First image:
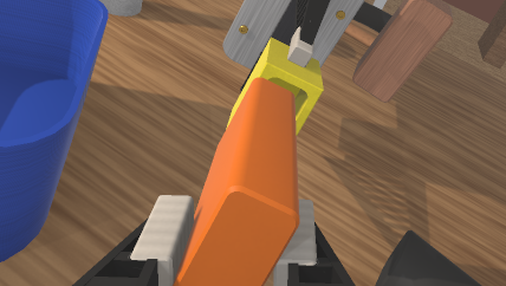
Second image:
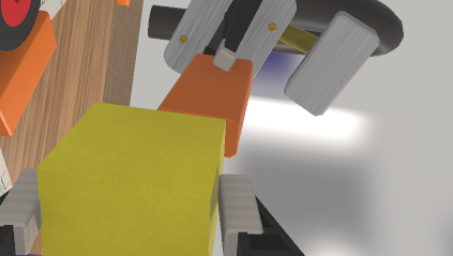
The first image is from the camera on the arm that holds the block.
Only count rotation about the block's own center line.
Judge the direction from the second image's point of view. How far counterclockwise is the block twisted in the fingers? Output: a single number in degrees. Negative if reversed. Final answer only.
26

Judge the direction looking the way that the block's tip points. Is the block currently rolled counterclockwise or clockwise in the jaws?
Clockwise

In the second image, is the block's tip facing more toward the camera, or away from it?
Toward

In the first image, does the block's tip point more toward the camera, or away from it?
Away

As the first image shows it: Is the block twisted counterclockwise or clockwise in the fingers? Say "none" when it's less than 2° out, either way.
Clockwise
